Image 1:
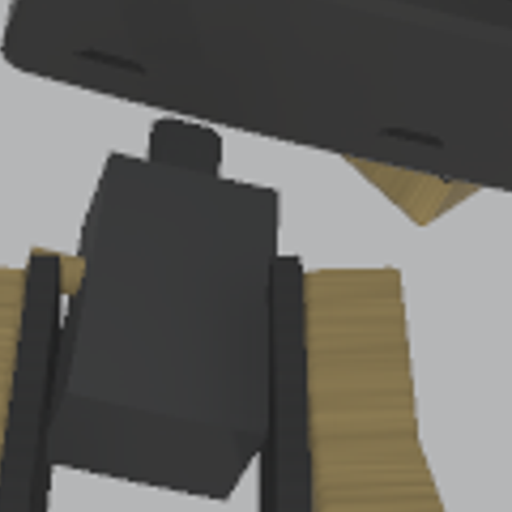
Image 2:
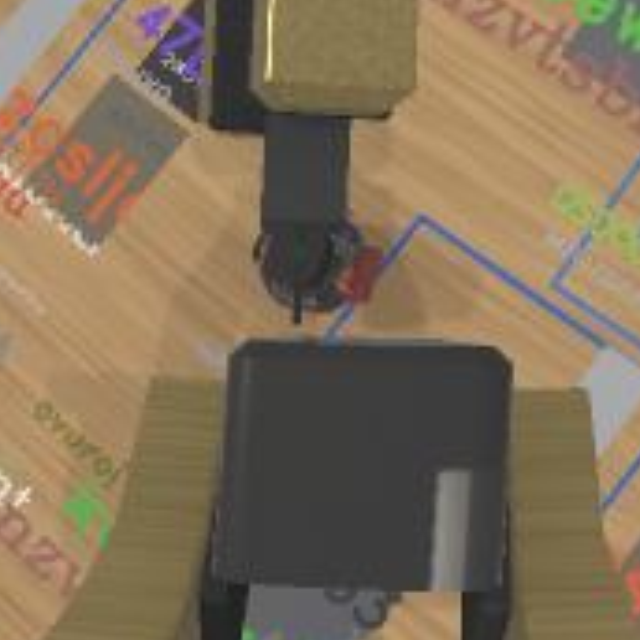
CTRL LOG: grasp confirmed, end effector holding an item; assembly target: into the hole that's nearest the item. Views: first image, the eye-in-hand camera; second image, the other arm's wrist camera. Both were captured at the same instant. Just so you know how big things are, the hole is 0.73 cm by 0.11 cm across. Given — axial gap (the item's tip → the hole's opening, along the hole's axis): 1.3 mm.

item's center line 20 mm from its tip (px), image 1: (170, 285)
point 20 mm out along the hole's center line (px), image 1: (94, 219)
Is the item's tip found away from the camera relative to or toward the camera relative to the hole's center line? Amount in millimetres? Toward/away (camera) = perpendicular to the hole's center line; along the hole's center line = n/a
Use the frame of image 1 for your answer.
6.2 mm away
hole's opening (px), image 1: (112, 60)
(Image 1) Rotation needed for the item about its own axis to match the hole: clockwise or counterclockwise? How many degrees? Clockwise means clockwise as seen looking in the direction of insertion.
3° clockwise
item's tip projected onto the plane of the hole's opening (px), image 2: (295, 336)
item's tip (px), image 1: (189, 125)
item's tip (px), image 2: (296, 324)
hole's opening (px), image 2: (335, 337)
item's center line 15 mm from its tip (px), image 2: (304, 190)
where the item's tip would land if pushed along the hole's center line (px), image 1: (189, 116)
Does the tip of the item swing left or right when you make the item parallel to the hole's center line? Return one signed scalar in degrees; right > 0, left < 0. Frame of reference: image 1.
-2
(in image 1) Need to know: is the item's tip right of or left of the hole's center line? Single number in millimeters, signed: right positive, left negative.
7.2
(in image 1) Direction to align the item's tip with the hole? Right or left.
left
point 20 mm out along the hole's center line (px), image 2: (343, 167)
